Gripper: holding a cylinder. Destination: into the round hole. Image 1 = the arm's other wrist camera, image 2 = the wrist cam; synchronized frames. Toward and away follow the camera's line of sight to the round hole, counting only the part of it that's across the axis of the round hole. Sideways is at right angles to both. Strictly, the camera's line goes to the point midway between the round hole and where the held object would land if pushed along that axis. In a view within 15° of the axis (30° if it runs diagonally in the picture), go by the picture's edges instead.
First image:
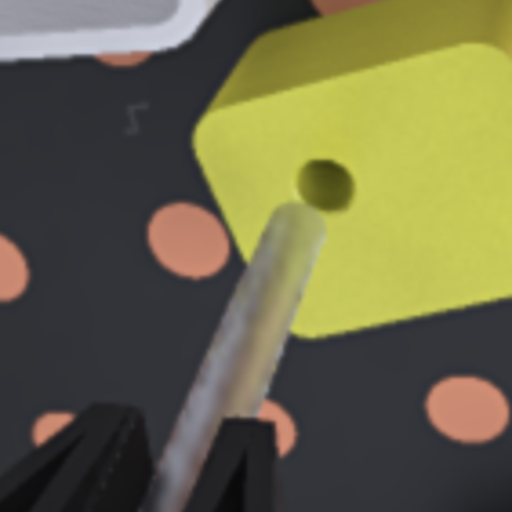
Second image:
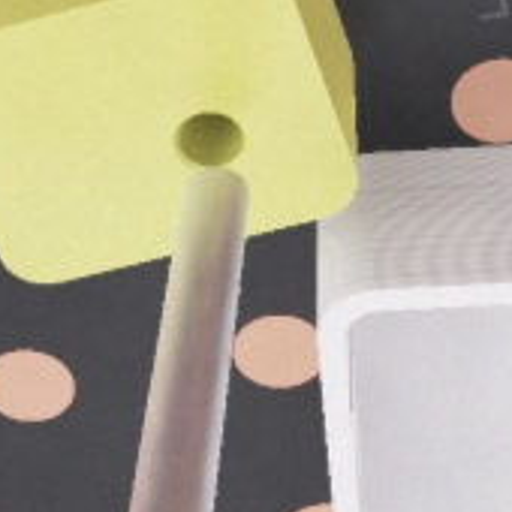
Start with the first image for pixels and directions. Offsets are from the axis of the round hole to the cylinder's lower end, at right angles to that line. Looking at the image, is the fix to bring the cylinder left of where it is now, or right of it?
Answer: The fix is to bring it right.
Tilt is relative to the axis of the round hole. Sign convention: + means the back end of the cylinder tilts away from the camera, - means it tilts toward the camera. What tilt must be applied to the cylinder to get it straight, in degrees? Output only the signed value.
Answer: +4
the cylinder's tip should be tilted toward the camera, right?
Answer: yes
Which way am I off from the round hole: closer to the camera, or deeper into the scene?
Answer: Deeper into the scene.
